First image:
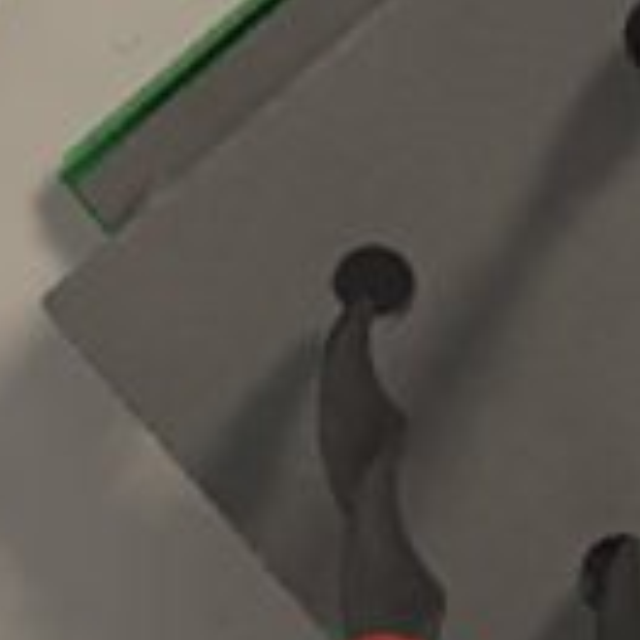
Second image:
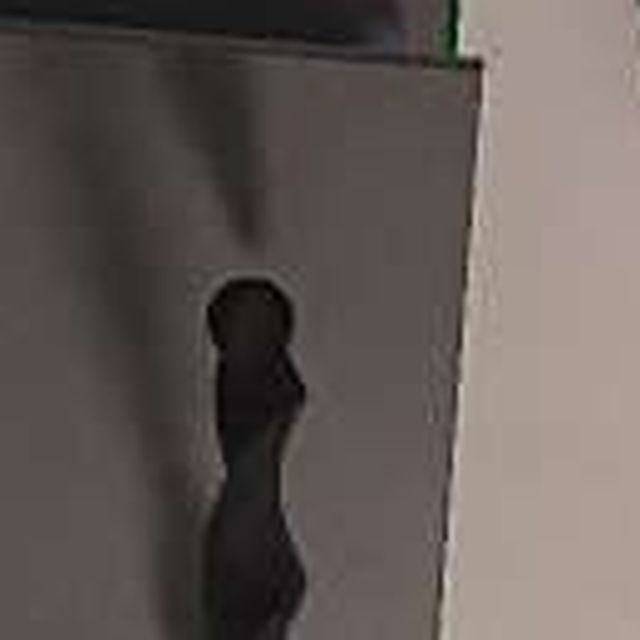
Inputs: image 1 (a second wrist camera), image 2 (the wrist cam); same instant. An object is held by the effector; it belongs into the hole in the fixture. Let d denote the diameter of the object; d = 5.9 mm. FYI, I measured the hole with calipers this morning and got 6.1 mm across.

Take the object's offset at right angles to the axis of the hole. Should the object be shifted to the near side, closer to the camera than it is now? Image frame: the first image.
Yes
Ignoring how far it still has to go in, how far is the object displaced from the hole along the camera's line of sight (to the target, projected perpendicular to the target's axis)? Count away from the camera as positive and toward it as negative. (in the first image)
+0.8 mm
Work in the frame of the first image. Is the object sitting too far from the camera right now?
Yes
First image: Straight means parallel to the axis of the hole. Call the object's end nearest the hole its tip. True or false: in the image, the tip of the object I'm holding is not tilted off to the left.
False
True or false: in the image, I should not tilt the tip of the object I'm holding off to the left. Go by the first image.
True
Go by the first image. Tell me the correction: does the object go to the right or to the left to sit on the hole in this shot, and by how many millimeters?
To the right, 1.7 millimeters
